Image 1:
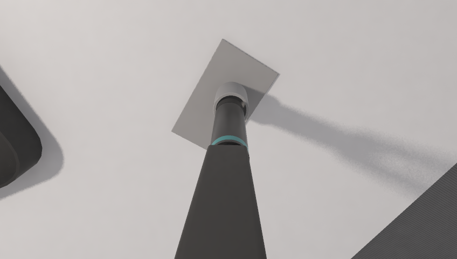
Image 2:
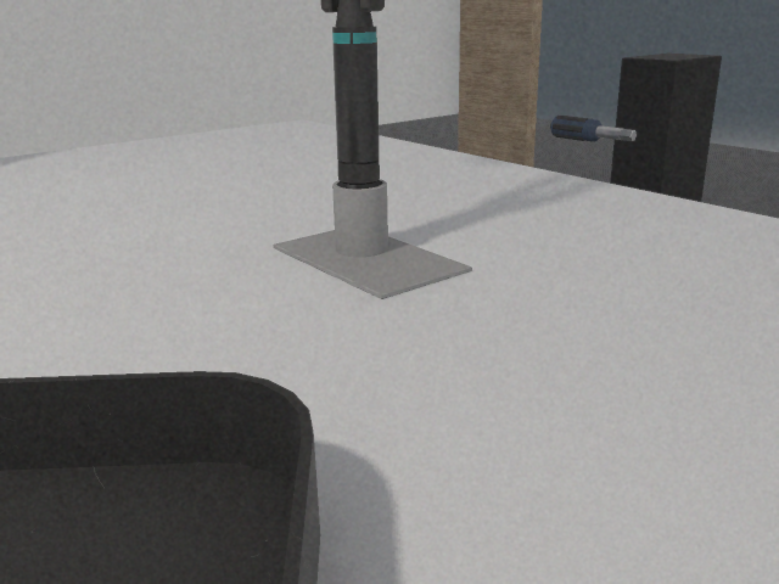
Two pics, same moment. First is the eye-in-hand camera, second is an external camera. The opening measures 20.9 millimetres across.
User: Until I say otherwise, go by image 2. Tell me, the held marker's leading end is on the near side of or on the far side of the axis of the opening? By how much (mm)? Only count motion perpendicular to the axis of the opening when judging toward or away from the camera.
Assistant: 0.8 mm to the near side
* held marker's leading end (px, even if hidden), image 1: (229, 111)
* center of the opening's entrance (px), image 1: (231, 110)
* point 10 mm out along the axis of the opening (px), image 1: (230, 115)
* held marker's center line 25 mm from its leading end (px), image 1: (229, 125)
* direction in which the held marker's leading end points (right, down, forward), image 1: [0.01, -0.40, 0.92]
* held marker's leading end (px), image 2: (359, 180)
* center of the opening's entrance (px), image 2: (359, 183)
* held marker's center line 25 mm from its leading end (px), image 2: (357, 124)
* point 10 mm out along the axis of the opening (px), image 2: (358, 161)
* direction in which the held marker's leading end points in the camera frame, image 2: [0.01, 0.93, 0.37]
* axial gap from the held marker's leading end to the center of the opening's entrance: 1.4 mm
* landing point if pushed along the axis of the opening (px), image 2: (359, 183)
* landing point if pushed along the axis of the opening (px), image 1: (229, 110)
